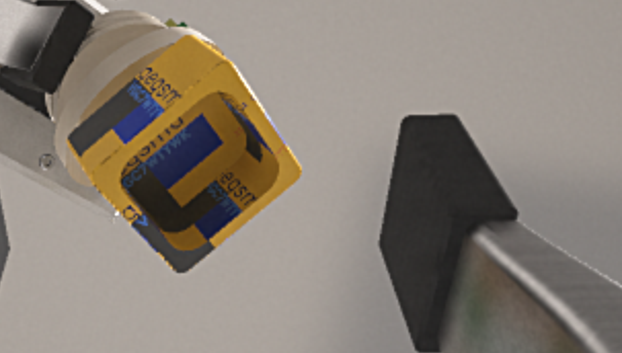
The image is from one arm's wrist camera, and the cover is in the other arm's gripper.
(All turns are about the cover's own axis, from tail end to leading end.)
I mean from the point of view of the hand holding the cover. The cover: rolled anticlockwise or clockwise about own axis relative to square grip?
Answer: anticlockwise

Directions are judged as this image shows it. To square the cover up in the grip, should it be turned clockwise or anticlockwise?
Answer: anticlockwise

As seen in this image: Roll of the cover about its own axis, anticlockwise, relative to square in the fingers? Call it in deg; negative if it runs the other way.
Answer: -15

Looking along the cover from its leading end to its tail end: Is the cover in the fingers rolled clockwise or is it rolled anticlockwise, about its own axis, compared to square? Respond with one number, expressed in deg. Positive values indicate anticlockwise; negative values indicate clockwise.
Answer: -15
